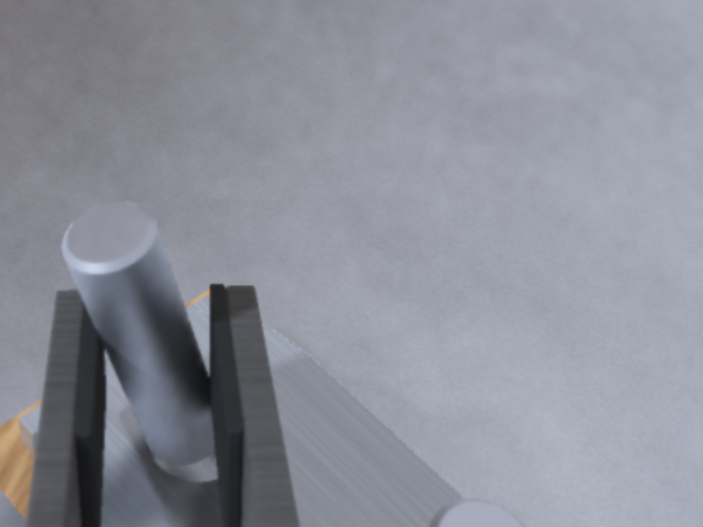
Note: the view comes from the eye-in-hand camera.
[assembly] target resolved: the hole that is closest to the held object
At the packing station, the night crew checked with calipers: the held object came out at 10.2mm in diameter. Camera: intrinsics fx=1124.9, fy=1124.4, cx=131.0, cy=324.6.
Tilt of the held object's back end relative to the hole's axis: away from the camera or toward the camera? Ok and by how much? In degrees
Away, 2°

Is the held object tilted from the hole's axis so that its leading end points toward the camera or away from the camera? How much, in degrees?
Toward, 2°

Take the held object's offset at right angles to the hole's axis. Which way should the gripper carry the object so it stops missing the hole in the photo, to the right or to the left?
It should carry it to the right.

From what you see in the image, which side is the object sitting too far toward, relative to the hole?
The left

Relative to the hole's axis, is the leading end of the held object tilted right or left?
Right

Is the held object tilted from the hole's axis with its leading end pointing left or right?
Right

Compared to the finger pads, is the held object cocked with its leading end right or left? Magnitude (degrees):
Right, 13°

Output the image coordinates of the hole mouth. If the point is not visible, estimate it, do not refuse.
(195, 437)

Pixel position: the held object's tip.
(186, 434)

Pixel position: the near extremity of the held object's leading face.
(181, 463)

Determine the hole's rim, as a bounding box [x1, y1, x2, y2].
[145, 394, 245, 482]

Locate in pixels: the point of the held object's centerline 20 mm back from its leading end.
(148, 337)

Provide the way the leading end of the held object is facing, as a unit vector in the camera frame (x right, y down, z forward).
[0.25, 0.63, 0.74]

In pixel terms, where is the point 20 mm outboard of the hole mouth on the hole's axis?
(211, 349)

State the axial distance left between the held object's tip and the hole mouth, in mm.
1 mm

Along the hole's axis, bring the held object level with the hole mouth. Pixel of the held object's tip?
(185, 440)

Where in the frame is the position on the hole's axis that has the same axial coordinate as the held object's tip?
(196, 431)
